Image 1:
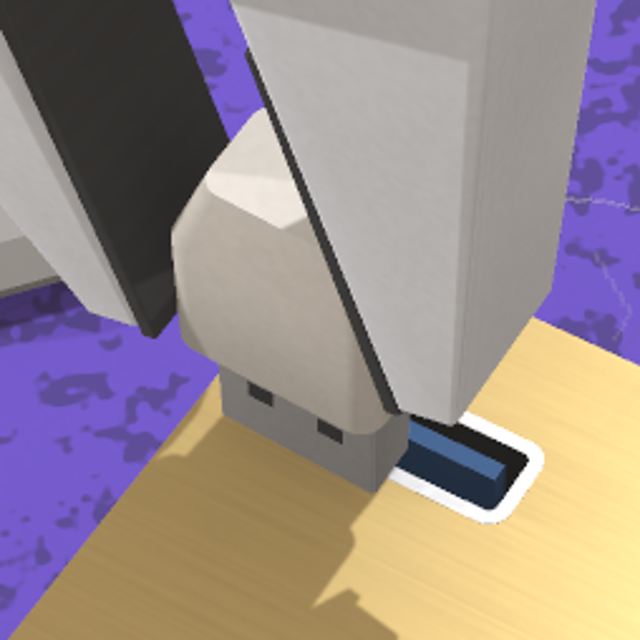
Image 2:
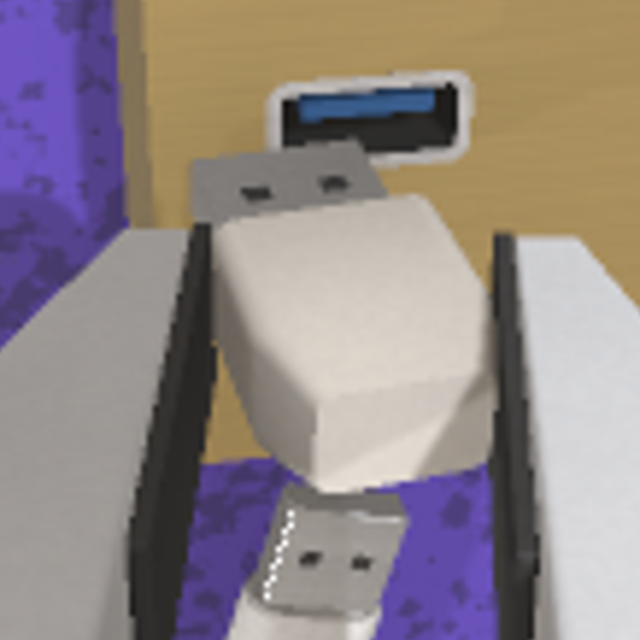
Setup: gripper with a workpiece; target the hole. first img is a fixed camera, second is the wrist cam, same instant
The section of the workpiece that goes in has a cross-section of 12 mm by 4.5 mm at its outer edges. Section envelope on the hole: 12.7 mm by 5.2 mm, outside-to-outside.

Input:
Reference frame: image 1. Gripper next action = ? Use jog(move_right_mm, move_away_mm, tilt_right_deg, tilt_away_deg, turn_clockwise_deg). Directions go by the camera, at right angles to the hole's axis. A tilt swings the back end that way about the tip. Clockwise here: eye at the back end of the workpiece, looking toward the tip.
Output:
jog(7.5, -1.6, -2, 5, 0)
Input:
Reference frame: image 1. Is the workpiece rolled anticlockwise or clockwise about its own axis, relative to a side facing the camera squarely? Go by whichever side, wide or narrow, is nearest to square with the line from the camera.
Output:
clockwise
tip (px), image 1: (315, 430)
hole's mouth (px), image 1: (430, 446)
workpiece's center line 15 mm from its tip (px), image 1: (311, 311)
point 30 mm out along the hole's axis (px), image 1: (414, 160)
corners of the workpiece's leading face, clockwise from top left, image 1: (257, 365), (410, 445), (374, 497), (220, 414)
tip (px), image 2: (274, 175)
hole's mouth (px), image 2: (370, 122)
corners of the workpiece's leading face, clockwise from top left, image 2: (189, 158), (356, 136), (355, 191), (191, 214)
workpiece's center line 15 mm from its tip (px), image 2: (334, 293)
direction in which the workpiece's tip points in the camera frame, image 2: [-0.29, -0.56, 0.78]
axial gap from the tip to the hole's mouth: 0.7 mm
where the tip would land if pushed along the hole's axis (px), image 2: (272, 170)
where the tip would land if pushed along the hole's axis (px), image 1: (315, 436)
